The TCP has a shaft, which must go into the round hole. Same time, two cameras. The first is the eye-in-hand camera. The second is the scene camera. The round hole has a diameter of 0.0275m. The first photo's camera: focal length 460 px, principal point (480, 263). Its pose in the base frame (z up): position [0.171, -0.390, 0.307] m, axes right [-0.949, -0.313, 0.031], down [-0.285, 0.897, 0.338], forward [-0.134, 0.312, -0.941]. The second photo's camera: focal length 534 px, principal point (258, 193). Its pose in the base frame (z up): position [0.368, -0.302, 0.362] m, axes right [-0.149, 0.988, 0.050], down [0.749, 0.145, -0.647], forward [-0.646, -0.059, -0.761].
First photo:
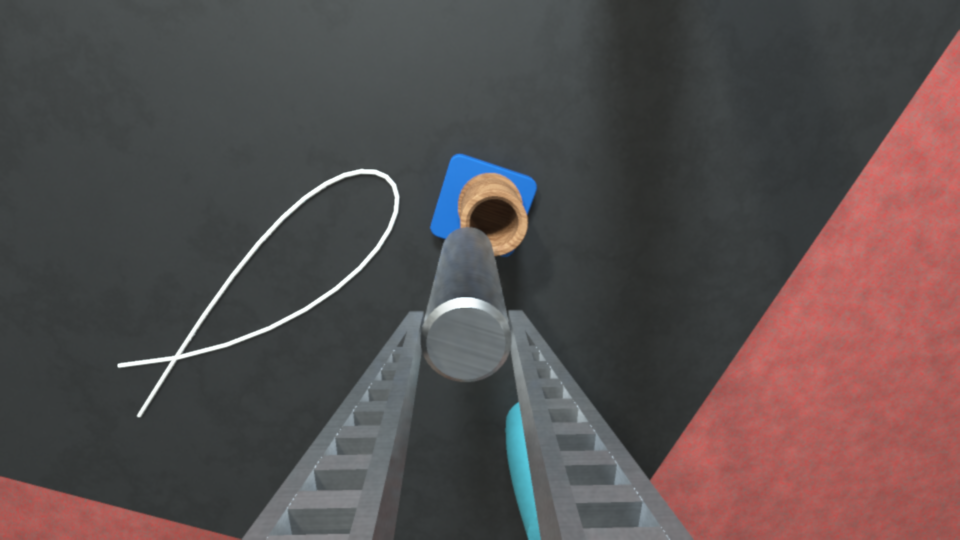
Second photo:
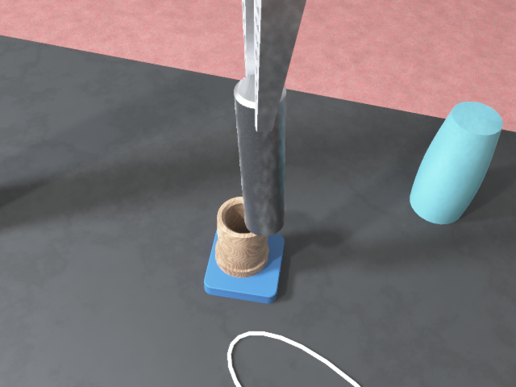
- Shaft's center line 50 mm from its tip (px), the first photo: (467, 278)
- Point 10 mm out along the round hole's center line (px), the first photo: (495, 229)
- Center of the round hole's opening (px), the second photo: (243, 216)
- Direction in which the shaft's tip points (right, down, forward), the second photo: [0.03, 0.63, 0.78]
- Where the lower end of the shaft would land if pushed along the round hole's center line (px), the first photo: (467, 245)

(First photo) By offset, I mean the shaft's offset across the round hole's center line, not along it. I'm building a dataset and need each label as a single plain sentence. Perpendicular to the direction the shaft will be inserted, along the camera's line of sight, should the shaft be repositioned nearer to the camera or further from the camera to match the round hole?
It should be repositioned nearer to the camera.
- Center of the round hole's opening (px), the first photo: (494, 224)
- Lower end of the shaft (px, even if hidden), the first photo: (467, 251)
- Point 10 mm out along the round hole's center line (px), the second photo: (244, 207)
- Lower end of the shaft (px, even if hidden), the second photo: (264, 221)
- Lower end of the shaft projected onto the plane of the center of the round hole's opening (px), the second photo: (263, 231)
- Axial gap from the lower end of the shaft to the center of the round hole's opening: 11.1 mm
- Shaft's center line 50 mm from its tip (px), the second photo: (263, 173)
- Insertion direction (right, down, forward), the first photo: [-0.03, -0.34, 0.94]

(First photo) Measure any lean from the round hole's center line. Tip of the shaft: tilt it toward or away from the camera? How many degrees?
Toward, 5°

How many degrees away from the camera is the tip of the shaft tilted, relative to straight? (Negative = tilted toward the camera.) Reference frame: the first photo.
5°

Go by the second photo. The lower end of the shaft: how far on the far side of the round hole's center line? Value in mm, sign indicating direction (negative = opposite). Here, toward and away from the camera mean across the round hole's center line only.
-11.9

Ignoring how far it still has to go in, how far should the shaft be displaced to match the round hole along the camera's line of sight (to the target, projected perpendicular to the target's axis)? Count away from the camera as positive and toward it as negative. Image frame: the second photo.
+11.9 mm
